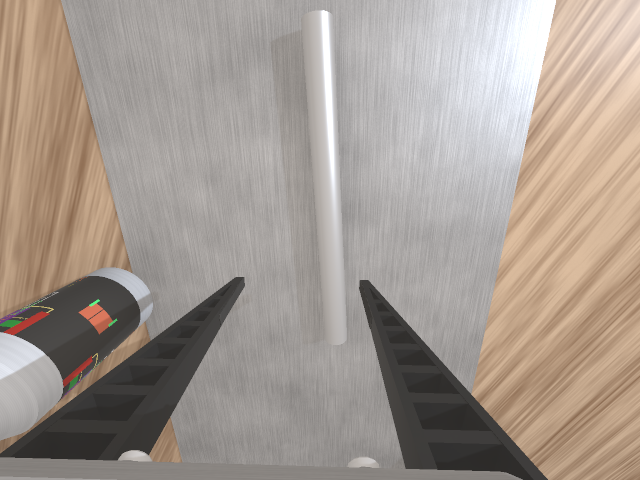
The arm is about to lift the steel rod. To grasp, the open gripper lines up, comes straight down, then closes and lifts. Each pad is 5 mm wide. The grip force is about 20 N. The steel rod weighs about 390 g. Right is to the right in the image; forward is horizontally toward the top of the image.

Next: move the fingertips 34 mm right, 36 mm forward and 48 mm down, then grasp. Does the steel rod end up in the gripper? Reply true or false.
true

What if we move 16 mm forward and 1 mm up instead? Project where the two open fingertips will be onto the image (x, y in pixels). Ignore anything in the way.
[241, 255] and [361, 257]

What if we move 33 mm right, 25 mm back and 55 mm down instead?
[311, 278] and [392, 280]
